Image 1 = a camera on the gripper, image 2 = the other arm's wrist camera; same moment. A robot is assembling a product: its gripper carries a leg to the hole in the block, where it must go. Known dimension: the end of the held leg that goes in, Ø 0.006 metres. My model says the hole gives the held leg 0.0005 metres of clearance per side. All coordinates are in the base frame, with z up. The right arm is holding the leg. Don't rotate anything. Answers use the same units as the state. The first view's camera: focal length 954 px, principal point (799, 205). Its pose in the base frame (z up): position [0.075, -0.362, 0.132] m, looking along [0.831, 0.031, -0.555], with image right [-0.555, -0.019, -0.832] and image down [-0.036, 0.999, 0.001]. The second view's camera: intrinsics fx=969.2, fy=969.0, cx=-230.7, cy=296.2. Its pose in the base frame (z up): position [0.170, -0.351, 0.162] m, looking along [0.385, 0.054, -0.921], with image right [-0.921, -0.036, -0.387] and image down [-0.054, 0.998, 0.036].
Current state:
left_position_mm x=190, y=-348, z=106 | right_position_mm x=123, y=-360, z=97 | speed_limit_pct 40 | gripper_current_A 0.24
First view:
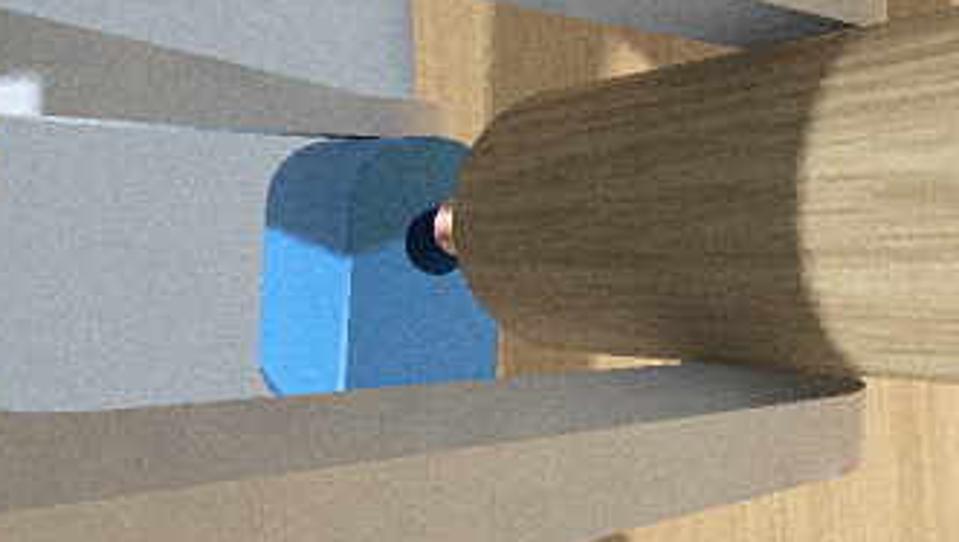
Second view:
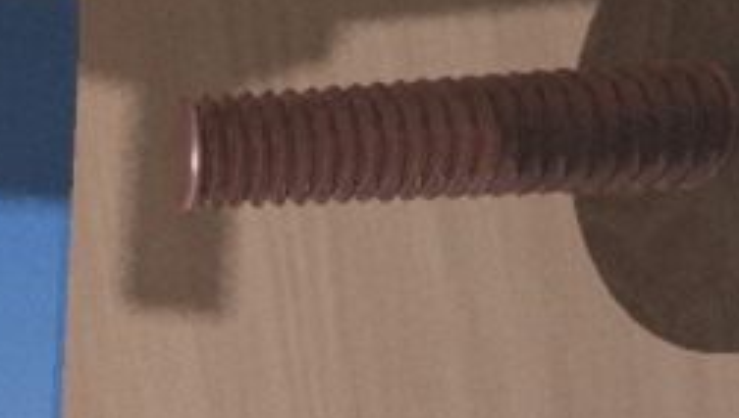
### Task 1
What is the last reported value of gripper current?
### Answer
0.24 A
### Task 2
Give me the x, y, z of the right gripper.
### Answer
x=123, y=-360, z=97
